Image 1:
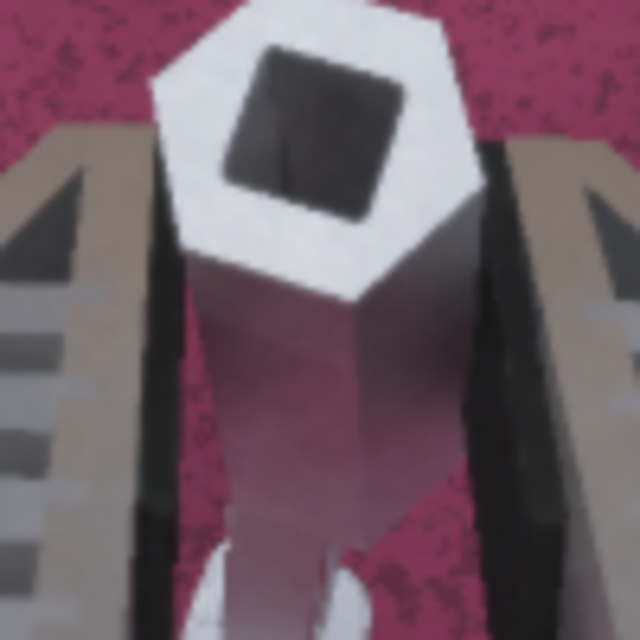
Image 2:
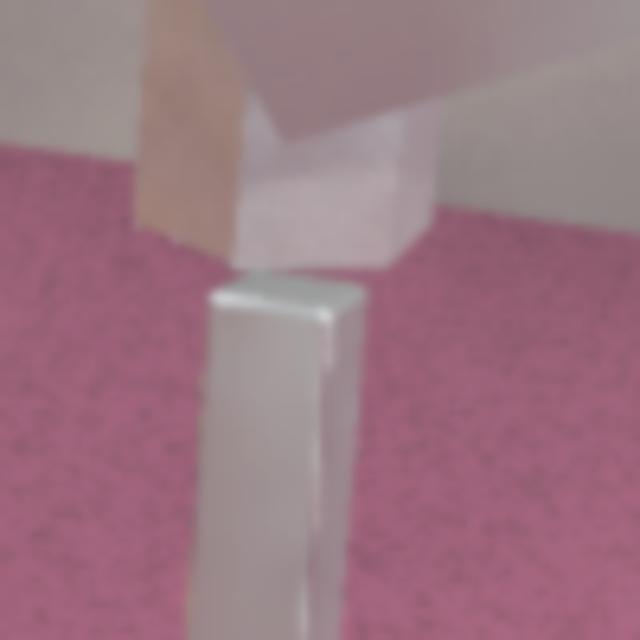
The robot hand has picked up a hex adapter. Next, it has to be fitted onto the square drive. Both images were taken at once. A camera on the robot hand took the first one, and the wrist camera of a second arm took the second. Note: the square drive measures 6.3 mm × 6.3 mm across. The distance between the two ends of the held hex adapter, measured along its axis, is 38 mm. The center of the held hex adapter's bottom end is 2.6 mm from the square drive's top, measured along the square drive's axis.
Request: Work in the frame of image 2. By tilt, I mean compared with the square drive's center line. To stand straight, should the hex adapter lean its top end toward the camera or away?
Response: away

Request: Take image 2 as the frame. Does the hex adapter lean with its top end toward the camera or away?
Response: toward

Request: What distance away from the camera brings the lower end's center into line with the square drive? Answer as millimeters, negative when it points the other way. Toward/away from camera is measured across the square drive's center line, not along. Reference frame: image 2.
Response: -1.7

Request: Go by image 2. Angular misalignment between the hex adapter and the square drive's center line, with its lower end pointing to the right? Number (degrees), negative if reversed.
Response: 0
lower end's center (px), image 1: (335, 413)
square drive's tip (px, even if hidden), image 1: (301, 436)
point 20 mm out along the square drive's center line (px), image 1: (318, 310)
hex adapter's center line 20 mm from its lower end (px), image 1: (325, 282)
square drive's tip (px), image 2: (289, 288)
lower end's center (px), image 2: (282, 228)
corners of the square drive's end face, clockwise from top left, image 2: (206, 292), (249, 265), (370, 284), (331, 312)
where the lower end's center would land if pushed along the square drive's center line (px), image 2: (279, 278)
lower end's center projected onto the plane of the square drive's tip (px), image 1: (332, 428)

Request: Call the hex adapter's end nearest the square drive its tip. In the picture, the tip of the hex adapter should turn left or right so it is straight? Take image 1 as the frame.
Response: left

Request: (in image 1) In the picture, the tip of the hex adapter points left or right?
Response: right
